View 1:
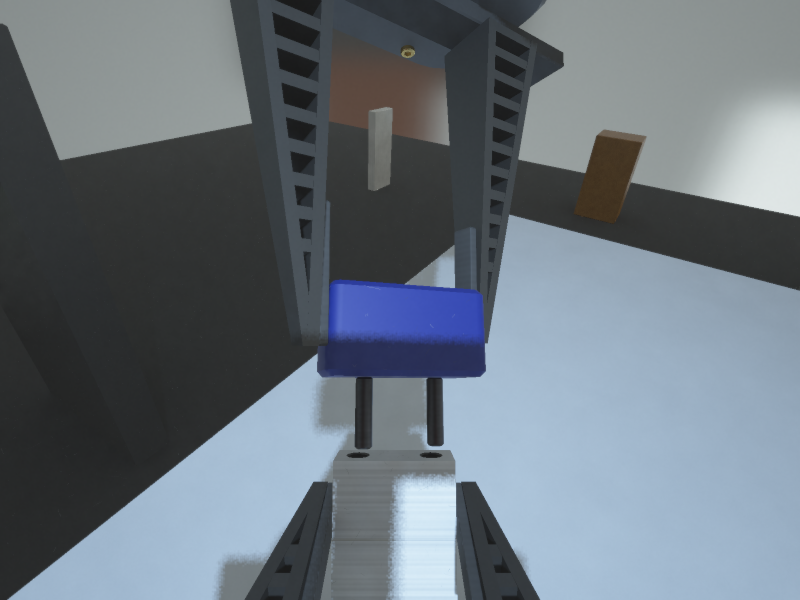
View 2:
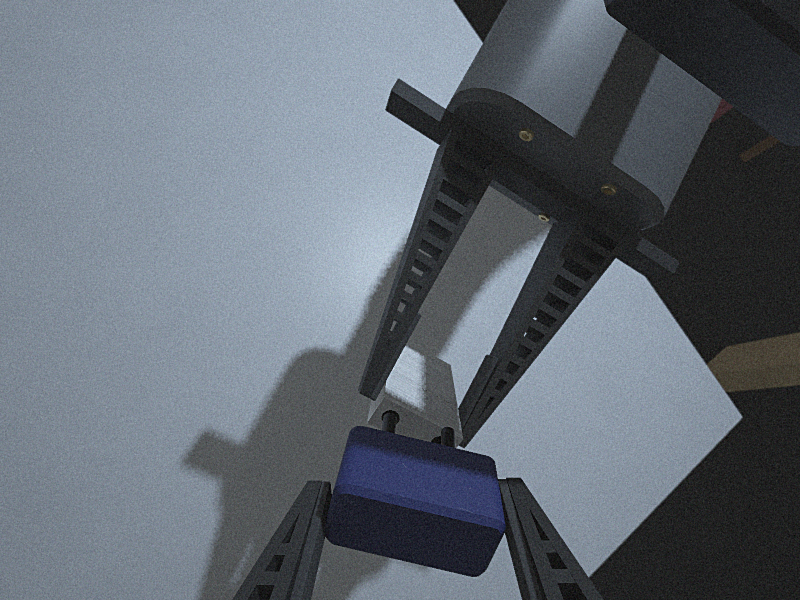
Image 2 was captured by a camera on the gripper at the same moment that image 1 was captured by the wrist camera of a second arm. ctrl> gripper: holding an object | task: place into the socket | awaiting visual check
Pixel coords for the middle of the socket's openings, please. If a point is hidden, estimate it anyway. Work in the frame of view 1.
(394, 455)
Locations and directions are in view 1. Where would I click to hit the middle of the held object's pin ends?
(400, 447)
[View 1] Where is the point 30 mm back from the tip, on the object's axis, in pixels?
(400, 328)
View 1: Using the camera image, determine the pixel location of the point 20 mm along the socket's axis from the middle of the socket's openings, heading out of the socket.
(394, 377)
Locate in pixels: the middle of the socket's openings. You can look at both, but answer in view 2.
(415, 431)
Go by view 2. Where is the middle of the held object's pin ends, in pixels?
(419, 424)
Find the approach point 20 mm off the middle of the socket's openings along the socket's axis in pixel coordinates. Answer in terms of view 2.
(415, 473)
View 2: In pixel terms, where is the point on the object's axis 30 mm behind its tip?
(414, 502)
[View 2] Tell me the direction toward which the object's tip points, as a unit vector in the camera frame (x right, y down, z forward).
[0.08, -0.40, 0.91]
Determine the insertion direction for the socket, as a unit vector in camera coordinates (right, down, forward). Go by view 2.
[0.03, -0.33, 0.94]
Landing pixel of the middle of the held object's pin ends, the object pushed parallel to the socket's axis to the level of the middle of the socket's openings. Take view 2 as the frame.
(418, 418)
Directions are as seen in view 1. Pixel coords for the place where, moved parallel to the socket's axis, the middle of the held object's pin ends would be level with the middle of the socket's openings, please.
(400, 460)
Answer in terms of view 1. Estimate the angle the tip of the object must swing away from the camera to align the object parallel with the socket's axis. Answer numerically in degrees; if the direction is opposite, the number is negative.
+6
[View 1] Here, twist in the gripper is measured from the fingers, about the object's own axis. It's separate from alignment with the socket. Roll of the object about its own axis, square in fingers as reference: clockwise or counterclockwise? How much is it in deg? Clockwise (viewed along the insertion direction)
clockwise, 15°
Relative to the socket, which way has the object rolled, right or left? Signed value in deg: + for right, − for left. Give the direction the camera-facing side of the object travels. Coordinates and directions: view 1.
+17
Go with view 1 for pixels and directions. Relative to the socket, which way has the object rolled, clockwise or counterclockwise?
counterclockwise
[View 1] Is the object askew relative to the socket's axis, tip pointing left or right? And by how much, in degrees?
0°
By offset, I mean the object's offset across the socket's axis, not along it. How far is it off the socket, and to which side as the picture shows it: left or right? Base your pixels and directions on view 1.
1.5 mm to the right
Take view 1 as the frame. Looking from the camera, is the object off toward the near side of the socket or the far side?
Near side
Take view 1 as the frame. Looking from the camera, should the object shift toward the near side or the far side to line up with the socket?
Far side
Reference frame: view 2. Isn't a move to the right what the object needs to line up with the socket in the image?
No
